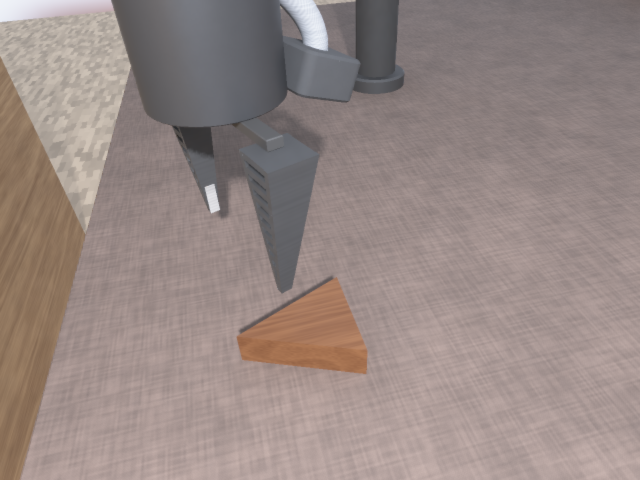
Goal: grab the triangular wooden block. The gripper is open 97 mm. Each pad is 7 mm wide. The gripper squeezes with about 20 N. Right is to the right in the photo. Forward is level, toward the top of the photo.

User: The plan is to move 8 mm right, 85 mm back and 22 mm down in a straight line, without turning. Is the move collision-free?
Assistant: Yes.
